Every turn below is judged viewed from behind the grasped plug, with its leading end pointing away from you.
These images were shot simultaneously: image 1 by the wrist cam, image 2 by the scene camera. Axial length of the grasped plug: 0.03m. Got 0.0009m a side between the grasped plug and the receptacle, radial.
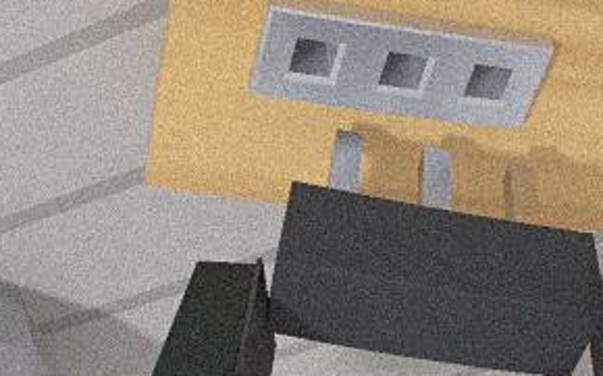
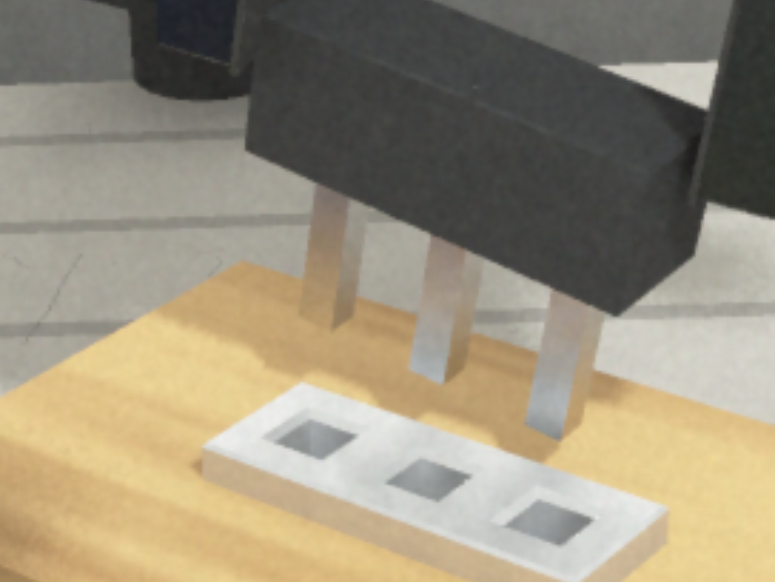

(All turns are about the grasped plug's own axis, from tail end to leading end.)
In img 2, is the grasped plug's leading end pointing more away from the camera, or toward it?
Away
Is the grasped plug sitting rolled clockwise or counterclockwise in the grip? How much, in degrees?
13.3° clockwise
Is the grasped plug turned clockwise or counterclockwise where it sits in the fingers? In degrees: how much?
13.3° clockwise
